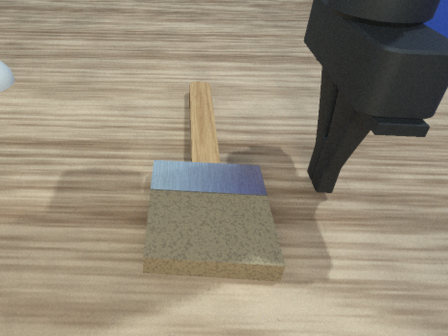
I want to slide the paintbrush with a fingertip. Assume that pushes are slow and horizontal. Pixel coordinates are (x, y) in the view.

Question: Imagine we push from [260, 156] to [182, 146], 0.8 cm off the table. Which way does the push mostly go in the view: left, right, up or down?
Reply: left

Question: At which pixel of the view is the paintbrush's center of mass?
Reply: [205, 174]

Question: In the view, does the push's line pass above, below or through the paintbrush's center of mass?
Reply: Above it

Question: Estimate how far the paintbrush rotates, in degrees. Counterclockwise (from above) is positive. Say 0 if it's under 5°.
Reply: 21
